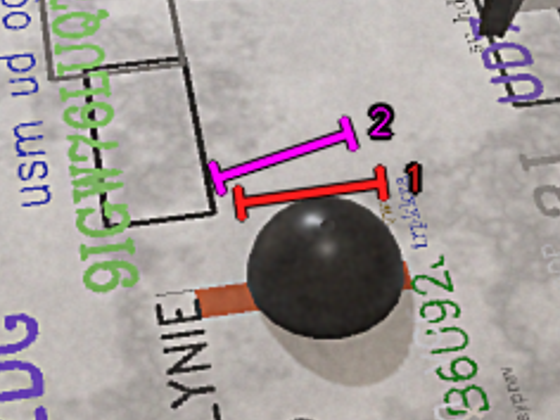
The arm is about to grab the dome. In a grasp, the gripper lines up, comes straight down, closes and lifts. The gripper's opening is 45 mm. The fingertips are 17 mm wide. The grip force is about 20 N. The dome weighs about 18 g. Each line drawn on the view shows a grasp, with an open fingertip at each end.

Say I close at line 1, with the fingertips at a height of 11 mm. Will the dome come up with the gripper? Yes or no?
No
